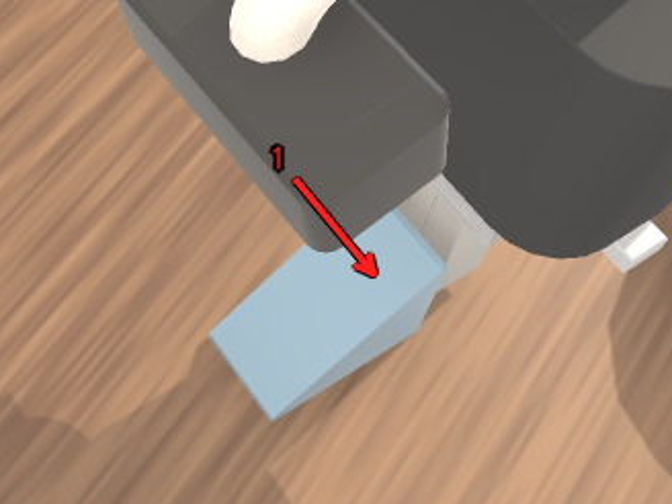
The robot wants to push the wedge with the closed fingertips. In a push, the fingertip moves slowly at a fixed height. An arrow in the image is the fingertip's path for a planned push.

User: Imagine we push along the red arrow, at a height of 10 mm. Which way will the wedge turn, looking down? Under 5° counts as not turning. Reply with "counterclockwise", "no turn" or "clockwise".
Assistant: clockwise
